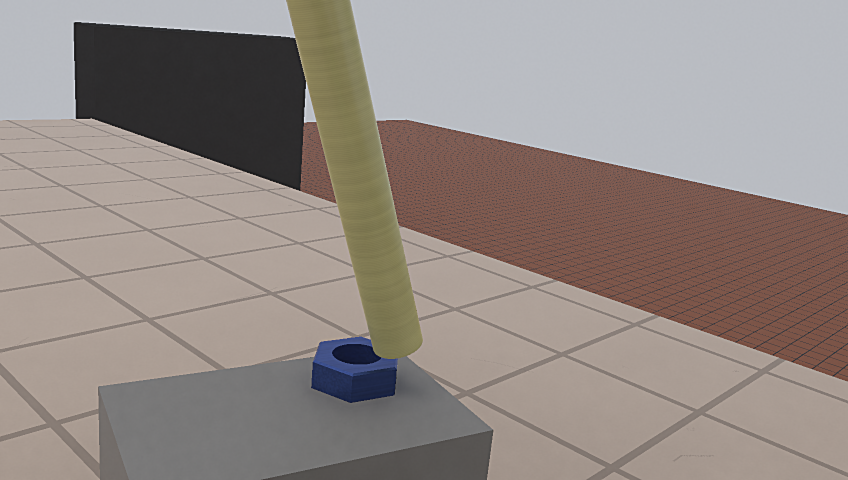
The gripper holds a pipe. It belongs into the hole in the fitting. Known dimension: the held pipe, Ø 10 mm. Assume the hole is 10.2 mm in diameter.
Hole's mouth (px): (357, 353)
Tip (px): (398, 343)
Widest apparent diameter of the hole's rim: 50 px
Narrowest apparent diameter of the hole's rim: 21 px
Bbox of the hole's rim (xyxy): [332, 343, 381, 364]
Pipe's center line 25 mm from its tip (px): (372, 231)
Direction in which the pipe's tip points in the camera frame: [0.17, 0.88, 0.45]
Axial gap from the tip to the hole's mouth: 5.2 mm
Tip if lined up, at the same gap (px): (358, 330)
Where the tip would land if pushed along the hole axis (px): (395, 367)

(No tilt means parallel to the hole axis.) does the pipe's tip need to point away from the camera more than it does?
no

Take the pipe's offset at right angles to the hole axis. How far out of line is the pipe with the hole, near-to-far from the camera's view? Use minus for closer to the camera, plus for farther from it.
-5.2 mm

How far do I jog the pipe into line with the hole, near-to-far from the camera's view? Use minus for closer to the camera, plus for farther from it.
+5.2 mm

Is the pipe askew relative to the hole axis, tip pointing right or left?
Right

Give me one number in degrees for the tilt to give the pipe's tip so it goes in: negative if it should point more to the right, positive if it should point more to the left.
+16°
